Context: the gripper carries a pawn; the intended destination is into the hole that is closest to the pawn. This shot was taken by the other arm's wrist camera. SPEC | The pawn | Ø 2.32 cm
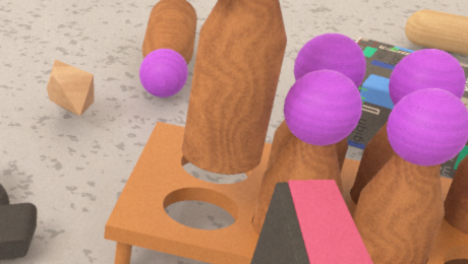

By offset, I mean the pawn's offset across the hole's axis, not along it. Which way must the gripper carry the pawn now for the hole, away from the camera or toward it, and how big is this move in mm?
Away from the camera, 3.6 mm.
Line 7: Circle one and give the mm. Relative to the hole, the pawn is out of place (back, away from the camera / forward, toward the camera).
Forward, toward the camera, 3.6 mm
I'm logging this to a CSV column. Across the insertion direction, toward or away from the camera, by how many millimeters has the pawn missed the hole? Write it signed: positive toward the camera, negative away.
3.6
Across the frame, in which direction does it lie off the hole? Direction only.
right
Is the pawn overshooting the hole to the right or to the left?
right
